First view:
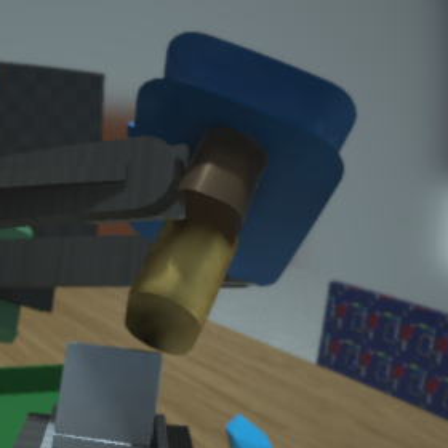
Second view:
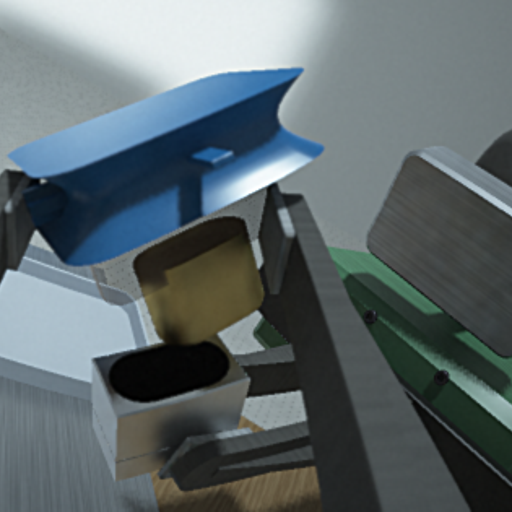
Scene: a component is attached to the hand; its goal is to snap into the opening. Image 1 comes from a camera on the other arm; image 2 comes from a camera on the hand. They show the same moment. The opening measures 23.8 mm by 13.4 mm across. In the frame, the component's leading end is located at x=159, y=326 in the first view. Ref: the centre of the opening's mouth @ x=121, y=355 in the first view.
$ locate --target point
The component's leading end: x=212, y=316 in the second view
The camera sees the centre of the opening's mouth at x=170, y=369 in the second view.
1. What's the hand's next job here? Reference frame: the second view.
Swing the component's back end 20° right and 8° closer to the camera, pivoting on its tip. Turn it 4° clockwise, as seen from its back end. Move the component 7 mm left and 12 mm closer to the camera. Then slide it straight in.
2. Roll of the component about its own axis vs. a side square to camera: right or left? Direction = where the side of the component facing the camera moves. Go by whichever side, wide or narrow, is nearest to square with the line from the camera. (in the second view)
right
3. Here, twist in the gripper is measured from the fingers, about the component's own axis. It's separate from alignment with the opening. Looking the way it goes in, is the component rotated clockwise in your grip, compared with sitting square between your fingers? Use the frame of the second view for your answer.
No
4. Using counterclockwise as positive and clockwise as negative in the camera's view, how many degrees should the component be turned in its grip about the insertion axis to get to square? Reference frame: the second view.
-26°
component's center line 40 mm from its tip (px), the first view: x=235, y=159
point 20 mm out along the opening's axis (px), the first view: x=134, y=254
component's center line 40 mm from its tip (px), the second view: x=155, y=132
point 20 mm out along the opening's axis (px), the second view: x=178, y=291
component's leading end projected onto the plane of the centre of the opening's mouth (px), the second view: x=209, y=331
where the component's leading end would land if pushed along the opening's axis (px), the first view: x=156, y=352
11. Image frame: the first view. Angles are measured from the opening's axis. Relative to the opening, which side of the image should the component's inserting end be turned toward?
Right
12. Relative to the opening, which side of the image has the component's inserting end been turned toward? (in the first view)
Left
